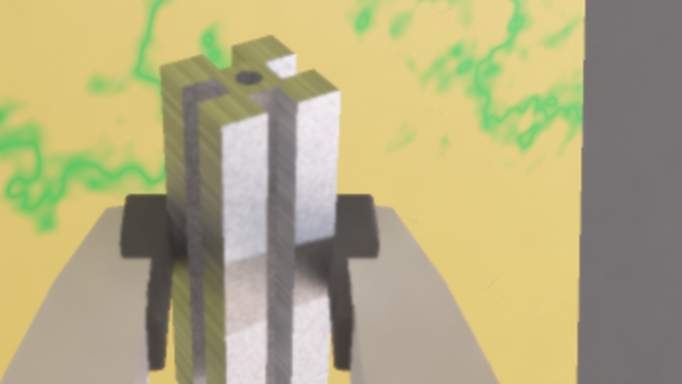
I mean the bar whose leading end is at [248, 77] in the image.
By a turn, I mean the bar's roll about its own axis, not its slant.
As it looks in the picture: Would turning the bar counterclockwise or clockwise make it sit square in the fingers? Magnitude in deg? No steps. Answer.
Clockwise, 30°

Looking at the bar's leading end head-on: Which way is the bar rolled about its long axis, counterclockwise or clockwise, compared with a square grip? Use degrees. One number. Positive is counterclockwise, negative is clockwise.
30
